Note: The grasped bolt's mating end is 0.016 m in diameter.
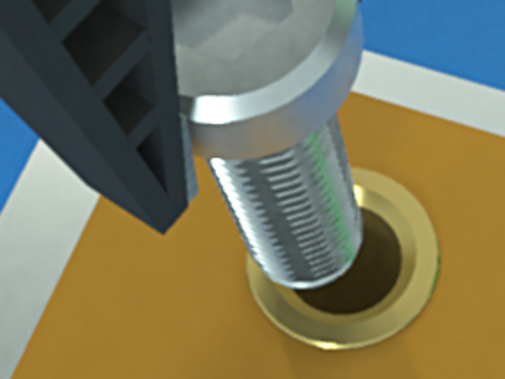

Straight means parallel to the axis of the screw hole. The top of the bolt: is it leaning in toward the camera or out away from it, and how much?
In toward the camera, 4.1 degrees

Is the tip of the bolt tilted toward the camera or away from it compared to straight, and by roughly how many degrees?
Away from the camera, 4.1°
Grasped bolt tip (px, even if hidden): [305, 234]
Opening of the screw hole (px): [342, 253]
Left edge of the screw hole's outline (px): [282, 260]
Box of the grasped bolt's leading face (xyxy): [252, 184, 358, 285]
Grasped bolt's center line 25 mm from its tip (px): [282, 167]
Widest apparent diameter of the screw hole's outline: 120 px
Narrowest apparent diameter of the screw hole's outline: 111 px
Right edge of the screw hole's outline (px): [401, 245]
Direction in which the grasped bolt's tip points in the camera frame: [0.07, 0.45, 0.89]
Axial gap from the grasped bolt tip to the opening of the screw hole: 8.1 mm
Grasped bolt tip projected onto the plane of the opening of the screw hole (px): [308, 257]
